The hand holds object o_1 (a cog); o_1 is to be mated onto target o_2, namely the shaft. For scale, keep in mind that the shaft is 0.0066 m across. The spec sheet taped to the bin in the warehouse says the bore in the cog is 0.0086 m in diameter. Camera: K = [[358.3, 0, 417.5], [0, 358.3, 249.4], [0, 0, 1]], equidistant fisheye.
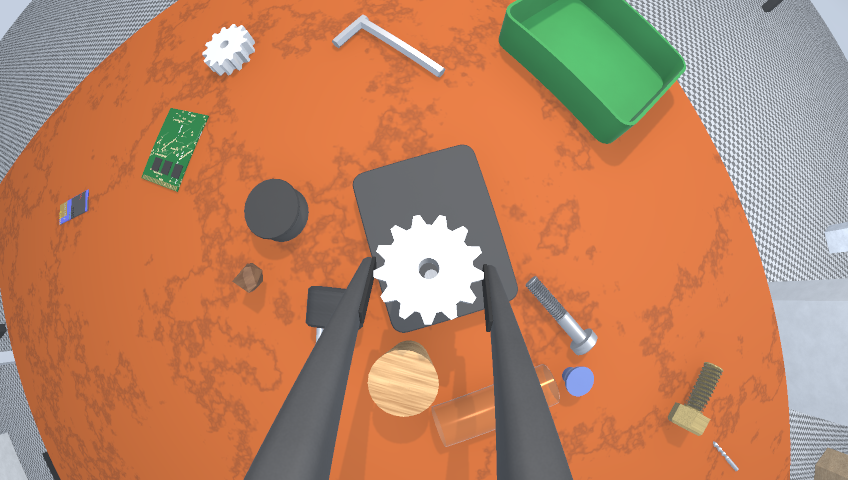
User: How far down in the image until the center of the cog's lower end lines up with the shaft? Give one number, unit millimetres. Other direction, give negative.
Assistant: 1.7

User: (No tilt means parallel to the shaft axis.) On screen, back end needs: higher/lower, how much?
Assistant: Lower, 3°

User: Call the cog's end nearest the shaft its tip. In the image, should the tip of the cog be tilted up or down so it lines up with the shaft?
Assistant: up
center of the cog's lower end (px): [428, 272]
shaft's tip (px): [431, 276]
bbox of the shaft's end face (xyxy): [424, 269, 438, 283]
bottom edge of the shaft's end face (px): [431, 283]
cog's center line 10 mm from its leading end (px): [428, 270]
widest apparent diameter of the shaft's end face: 14 px
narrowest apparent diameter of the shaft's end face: 13 px
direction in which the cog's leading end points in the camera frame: [0.02, 0.15, 0.99]
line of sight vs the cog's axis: 5 degrees

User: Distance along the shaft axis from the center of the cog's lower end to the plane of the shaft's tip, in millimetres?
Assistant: Can't tell exactly when looking along the axis: about 3 to 21 mm. A look from the side would settle it.
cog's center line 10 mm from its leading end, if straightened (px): [428, 271]
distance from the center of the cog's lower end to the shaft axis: 2.2 mm
